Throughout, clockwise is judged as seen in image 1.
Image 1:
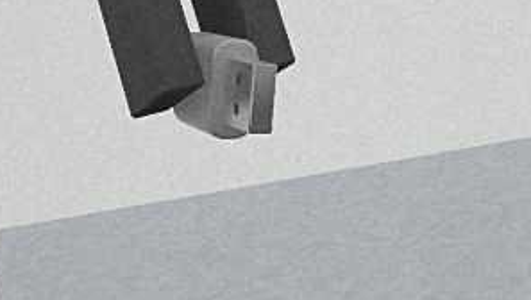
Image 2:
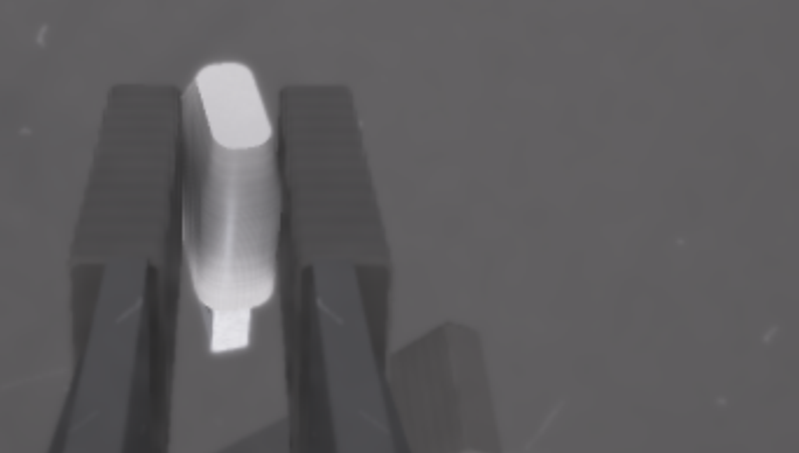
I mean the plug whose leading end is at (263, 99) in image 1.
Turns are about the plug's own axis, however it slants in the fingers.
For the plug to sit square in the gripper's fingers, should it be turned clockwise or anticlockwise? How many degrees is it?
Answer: anticlockwise, 13.2°
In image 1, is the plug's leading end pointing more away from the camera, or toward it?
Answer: toward
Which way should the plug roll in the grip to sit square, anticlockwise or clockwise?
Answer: anticlockwise
